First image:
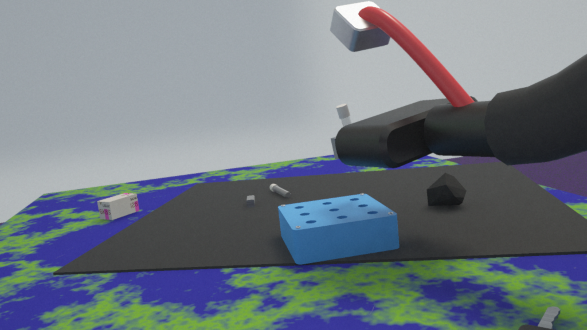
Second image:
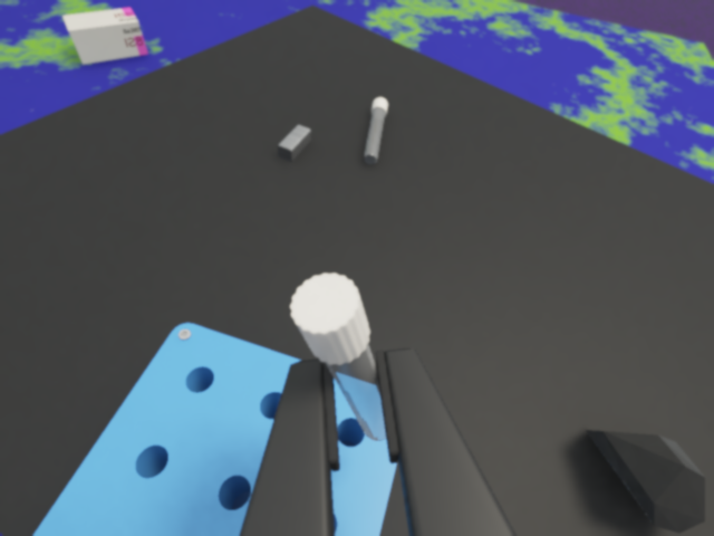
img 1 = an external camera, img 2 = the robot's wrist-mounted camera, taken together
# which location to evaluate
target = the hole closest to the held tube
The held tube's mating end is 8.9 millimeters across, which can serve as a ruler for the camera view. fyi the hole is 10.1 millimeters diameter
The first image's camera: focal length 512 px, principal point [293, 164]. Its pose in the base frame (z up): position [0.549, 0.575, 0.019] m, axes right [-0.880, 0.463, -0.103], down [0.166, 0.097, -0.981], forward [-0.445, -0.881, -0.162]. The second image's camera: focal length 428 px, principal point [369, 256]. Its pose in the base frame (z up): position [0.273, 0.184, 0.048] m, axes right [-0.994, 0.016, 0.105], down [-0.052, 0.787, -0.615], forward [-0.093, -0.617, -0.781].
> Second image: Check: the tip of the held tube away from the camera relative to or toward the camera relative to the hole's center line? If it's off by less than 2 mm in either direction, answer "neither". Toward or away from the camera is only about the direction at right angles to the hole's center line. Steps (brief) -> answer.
The second image: tip at [378, 425], hole at [350, 432]
The first image: tip at [360, 167], hole at [354, 199]
Let g be the gap along the axis, d the offset away from the second image's camera, and s the offset to the right in the second image
s ≈ 7.6 mm
In the second image it looks 3.6 mm out along the axis: 0.28 g + 0.96 d - 0.08 s = 3.6
In the first image it looks 32.2 mm out along the axis: 0.97 g + 0.23 d + 0.06 s = 32.2
Solving: g = 34.0 mm, d = -5.5 mm
Answer: toward
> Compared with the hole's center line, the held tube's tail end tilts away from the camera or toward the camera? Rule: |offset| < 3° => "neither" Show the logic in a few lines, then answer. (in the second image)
Tip at [378, 425]
50 mm back along its center line: [344, 347]
If it were straight, that would be at [410, 344]
The difference has a component of 19.9 px toward the camera
At about 4.75 px/mm, that's 19.9 / 4.75 = 4.2 mm
Its tail end leans asin(4.2 / 50) = 5° that way, so its tip points away from the camera
Answer: toward
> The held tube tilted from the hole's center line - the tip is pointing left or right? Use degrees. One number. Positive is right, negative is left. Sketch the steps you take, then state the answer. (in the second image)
Tip at [378, 425]
50 mm back along its center line: [344, 347]
If it were straight, that would be at [410, 344]
The difference has a component of 61.3 px left
At about 5.26 px/mm, that's 61.3 / 5.26 = 11.7 mm
Its tail end leans asin(11.7 / 50) = 14° that way, so its tip points right
Answer: +14
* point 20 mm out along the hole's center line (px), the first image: [352, 180]
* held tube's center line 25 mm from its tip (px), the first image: [353, 144]
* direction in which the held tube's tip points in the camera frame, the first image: [0.31, 0.91, 0.27]
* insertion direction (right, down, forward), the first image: [0.10, 0.98, 0.16]
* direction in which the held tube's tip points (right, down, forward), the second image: [0.14, 0.60, 0.78]
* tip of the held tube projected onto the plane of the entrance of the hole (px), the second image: [366, 455]
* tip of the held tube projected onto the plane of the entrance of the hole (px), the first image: [363, 199]
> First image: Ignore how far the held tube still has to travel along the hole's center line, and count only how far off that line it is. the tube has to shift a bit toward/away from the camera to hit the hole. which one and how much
away, 3.3 mm
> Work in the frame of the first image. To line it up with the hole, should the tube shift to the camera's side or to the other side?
the other side
